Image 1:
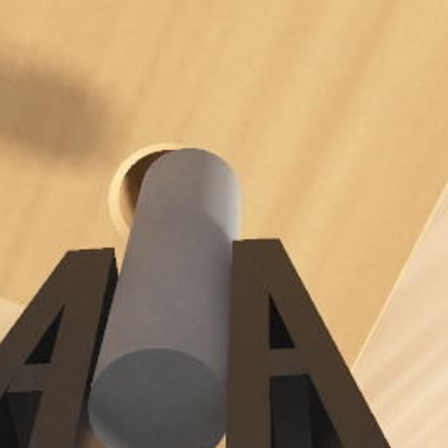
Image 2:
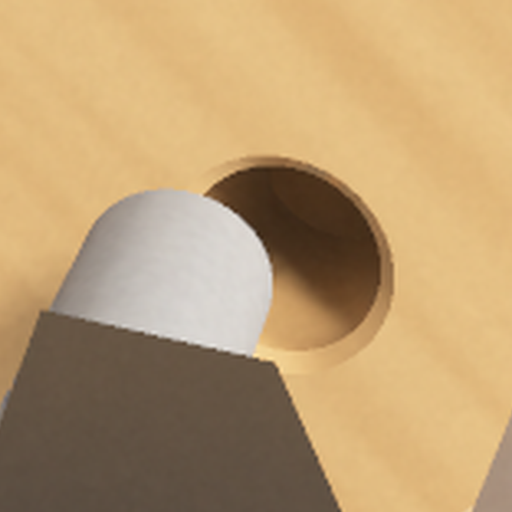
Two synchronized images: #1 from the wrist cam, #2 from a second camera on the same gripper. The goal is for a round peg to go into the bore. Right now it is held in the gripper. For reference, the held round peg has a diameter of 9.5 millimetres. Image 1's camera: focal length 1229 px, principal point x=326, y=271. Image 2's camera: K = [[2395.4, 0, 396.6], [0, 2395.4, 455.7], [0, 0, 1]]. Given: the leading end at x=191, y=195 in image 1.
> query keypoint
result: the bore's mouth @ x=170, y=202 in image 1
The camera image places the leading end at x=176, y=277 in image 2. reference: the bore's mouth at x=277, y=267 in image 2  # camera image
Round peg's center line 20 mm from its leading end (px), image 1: x=177, y=288
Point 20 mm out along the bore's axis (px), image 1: x=157, y=264
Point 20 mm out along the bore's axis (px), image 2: x=161, y=451
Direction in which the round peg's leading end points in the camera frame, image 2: [0.13, -0.54, 0.83]
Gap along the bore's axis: 9.8 mm
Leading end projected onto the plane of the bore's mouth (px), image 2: x=233, y=197
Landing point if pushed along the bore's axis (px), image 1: x=194, y=169

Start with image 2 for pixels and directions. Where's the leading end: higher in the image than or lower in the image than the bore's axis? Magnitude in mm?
3.7 mm higher

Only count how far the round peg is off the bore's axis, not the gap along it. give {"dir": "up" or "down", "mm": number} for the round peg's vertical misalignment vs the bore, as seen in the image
{"dir": "up", "mm": 3.7}

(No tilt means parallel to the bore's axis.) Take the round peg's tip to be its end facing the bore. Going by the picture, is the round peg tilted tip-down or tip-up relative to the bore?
tip-up

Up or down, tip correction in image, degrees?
Down 3°

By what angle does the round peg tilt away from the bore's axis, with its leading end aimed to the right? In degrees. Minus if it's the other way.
-5

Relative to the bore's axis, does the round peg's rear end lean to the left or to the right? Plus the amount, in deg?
5 degrees right

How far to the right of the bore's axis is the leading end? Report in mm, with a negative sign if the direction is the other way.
-2.3
